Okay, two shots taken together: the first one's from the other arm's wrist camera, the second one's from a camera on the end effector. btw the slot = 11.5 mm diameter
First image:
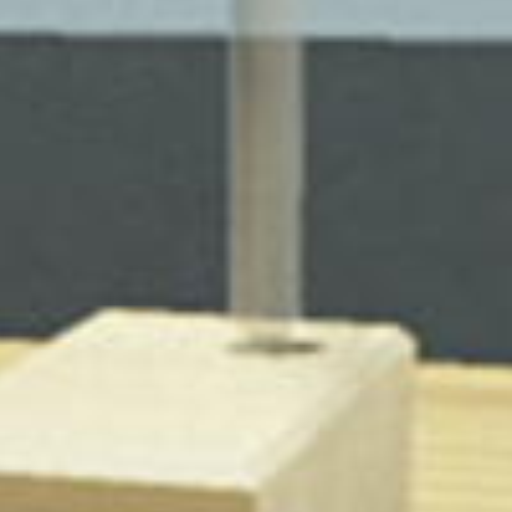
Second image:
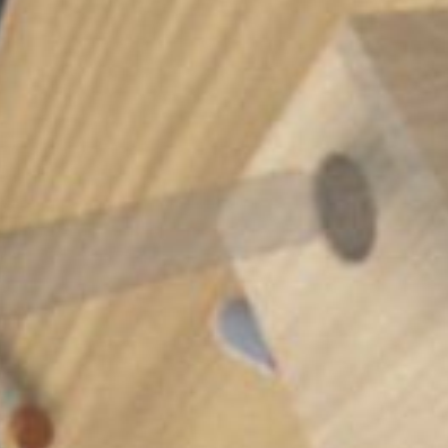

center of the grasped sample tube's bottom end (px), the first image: (264, 339)
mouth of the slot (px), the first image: (273, 346)
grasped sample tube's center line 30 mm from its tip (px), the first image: (266, 89)
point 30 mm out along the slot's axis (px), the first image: (273, 89)
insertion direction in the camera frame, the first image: [-0.01, 0.96, 0.27]
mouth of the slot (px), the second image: (341, 209)
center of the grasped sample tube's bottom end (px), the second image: (324, 199)
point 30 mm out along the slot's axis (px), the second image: (83, 246)
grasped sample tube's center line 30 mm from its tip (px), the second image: (84, 256)
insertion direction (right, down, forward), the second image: [0.94, -0.06, 0.34]
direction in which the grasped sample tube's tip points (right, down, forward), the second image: [0.90, -0.11, 0.43]
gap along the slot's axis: 0 mm
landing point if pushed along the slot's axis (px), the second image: (326, 199)
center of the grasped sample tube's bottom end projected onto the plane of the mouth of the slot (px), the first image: (264, 341)
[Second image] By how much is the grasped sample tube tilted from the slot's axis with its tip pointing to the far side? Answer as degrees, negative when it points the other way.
5
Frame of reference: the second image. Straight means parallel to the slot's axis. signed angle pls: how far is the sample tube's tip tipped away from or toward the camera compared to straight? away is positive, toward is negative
+5°
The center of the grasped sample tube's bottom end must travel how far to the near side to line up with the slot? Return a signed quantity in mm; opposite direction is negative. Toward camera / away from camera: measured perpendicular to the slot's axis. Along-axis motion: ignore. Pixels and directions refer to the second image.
3
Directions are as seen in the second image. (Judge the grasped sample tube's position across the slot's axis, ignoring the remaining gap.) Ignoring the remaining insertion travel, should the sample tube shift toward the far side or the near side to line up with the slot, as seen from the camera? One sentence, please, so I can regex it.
It should shift toward the near side.
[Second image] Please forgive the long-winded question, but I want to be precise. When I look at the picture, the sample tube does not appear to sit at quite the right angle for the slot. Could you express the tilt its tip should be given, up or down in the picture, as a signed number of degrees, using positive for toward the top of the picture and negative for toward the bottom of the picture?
-4°
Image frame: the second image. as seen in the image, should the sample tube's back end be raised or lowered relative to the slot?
it should be raised.
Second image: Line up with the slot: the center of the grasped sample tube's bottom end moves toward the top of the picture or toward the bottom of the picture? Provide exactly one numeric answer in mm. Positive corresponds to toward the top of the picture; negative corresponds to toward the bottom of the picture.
-1
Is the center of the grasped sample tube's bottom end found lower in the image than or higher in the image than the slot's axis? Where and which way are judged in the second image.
higher
